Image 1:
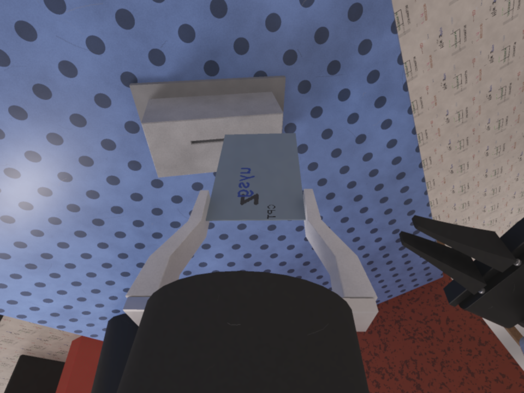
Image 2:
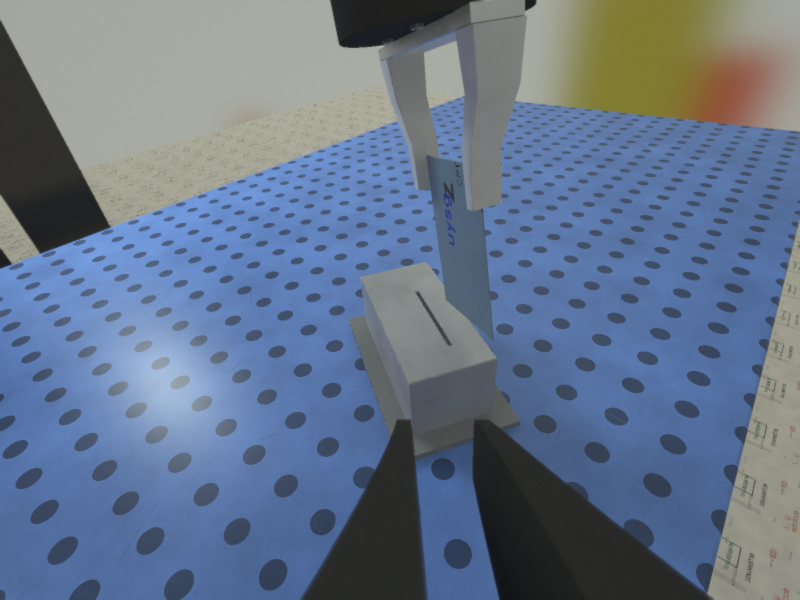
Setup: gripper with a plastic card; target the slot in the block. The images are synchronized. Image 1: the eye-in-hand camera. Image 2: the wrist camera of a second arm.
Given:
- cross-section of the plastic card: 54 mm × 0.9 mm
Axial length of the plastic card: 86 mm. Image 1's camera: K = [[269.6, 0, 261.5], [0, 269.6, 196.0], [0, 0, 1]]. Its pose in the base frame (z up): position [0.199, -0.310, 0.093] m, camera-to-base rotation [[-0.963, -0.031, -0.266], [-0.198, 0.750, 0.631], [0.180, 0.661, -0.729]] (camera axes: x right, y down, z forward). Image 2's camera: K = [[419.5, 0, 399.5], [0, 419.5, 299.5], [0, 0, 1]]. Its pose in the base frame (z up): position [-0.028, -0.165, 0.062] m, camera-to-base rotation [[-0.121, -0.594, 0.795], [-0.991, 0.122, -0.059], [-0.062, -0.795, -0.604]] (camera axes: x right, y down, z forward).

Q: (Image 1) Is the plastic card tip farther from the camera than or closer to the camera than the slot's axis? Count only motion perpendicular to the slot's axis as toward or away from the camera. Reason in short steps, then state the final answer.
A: Image 1: tip at (260, 134), slot at (226, 139)
Image 2: tip at (467, 318), slot at (432, 316)
Let g be the gap along the axis, d the offset away from image 1's camera, and s the offset to the right in image 1
s ≈ 27.1 mm
In image 1 it looks -0.7 mm out along the axis: 0.5 g + 0.86 d - 0.1 s = -0.7
In image 2 it looks -1.4 mm out along the axis: 0.77 g - 0.33 d - 0.54 s = -1.4
Solving: g = 14.6 mm, d = -6.1 mm
Answer: closer
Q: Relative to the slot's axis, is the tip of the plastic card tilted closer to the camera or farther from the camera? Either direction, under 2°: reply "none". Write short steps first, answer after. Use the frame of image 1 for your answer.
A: If it were straight, the plastic card would be seen about 31° from end-on
It's seen about 32° from end-on
Its tail end leans 32 - 31 = 1° farther from the camera, so its tip points closer to the camera
Answer: none
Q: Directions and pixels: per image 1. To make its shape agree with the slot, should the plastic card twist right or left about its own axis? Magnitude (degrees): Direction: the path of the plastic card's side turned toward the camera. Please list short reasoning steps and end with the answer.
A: Across its tip, its midline runs from (226, 134) to (293, 133)
Matched to the slot, that would run from (226, 133) to (293, 135)
So it's rolled about 3° left
Answer: right, 3°
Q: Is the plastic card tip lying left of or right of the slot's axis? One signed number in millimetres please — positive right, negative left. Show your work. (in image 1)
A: Tip at (260, 134), slot at (226, 139)
Gap along the axis ≈ 14.7 mm
Pushed straight in, it lands at (256, 125)
Its miss has a component of 33.4 px right
Scale that way ≈ 1.23 px/mm
Offset = 33.4 / 1.23 = 27.2 mm
Answer: 27.2
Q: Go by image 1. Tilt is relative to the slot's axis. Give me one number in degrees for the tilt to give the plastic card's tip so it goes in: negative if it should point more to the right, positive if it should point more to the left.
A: +12°
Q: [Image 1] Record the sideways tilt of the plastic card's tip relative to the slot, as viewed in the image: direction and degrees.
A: Right, 12°
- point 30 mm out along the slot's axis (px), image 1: (229, 160)
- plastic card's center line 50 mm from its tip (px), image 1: (257, 176)
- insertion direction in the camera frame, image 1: [-0.18, -0.66, 0.73]
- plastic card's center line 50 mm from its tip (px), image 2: (457, 232)
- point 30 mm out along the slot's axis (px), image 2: (431, 276)
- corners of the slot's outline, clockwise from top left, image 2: (415, 292), (419, 291), (452, 344), (448, 345)
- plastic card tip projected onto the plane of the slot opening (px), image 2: (466, 337)
